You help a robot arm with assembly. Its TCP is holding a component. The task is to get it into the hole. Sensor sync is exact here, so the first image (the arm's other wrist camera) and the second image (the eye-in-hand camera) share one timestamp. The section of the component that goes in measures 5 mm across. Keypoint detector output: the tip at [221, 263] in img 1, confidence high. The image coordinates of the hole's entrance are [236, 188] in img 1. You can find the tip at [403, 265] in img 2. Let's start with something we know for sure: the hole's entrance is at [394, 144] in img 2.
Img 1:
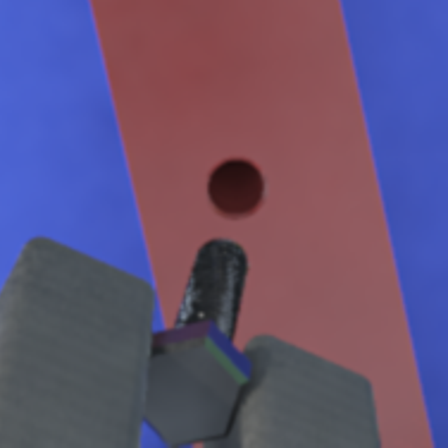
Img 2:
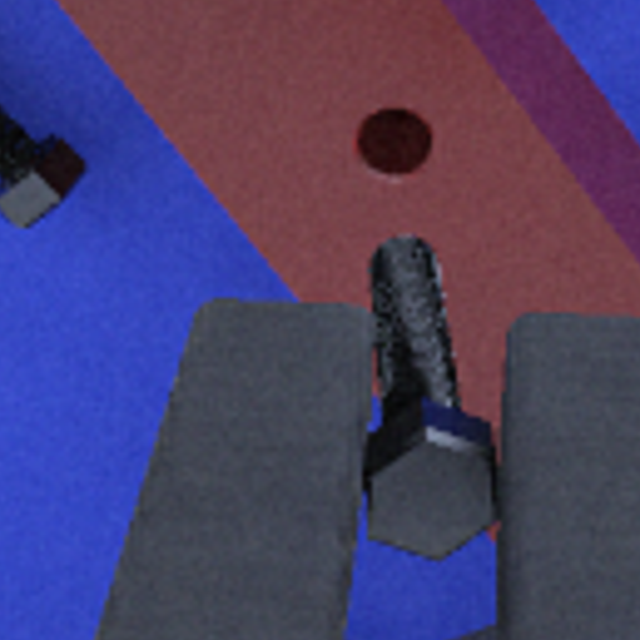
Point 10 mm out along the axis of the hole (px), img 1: [239, 219]
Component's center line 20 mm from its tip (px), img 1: [200, 345]
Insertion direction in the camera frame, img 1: [-0.13, -0.13, 0.98]
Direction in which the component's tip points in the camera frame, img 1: [-0.02, -0.11, 0.99]
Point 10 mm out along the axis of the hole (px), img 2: [387, 201]
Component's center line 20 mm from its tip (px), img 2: [421, 410]
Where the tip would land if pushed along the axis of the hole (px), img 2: [417, 133]
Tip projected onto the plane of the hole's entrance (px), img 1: [216, 190]
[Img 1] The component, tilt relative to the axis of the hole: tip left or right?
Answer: Right
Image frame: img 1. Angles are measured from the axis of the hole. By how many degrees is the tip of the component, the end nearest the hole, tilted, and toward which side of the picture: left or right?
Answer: 6° to the right
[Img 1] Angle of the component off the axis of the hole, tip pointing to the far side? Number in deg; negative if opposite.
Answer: 2
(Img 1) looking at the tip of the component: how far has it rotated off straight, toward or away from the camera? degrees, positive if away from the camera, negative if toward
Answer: +2°
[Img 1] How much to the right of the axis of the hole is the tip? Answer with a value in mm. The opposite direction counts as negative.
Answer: -2.0
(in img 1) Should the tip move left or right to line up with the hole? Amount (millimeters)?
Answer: 2.0 mm right
